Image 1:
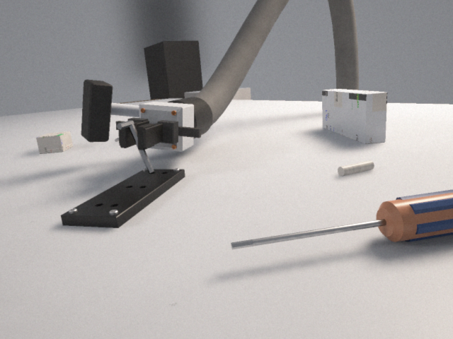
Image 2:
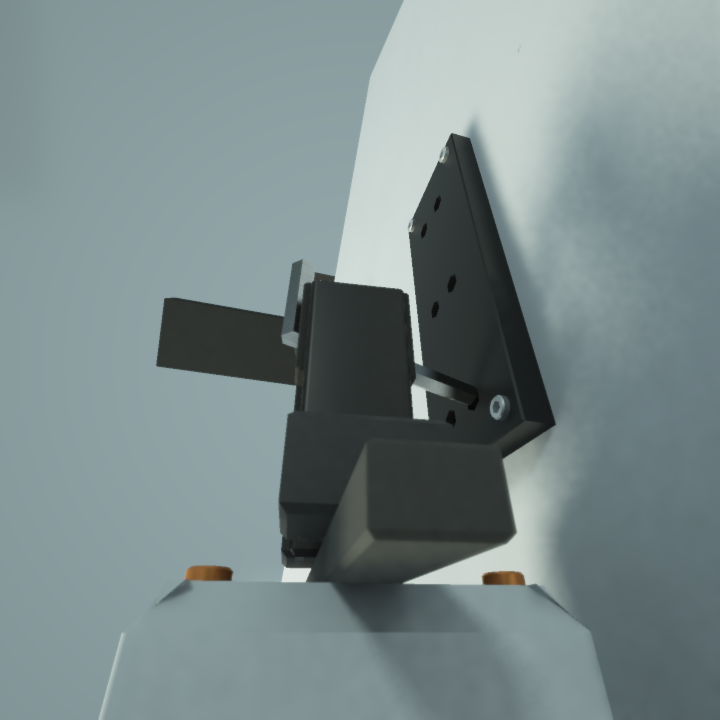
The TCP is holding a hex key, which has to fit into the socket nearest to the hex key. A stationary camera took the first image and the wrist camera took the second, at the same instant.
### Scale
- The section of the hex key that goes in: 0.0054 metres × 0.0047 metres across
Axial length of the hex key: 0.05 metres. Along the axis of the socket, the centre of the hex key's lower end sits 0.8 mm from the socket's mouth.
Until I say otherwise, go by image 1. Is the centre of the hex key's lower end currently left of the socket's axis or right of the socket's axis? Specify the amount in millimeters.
Left, 1 mm
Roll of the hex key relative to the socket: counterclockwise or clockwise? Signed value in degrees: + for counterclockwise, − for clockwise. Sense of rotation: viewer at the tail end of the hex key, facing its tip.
-1
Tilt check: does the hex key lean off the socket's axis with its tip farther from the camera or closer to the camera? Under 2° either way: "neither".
Closer
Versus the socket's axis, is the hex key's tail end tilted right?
No
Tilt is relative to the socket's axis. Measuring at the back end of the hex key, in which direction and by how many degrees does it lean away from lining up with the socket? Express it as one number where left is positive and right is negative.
+16°
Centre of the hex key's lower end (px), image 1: (151, 172)
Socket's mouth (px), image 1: (152, 173)
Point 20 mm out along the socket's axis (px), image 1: (149, 151)
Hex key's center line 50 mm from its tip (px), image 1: (128, 120)
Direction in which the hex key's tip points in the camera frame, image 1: [0.37, 0.91, 0.17]
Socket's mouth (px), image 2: (472, 399)
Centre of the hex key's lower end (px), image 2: (469, 395)
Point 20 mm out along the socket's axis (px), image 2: (396, 388)
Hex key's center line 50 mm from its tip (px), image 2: (284, 324)
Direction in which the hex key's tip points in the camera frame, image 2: [0.84, 0.31, 0.45]
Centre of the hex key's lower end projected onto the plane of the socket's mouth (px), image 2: (472, 396)
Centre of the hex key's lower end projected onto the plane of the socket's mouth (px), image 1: (151, 173)
